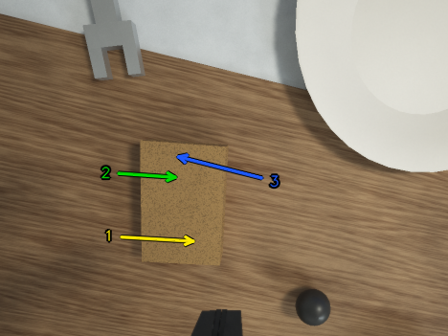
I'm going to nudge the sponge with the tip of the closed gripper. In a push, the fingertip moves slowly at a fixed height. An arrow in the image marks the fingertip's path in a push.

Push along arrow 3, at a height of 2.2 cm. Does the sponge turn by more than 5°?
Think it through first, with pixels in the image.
The push goes from (261, 177) to (178, 156).
In the image, it goes mostly left.
The center of mass is at (185, 202).
The push's line passes above the center of mass.
Pushing left, above the center of mass, turns it counterclockwise.
Answer: Yes
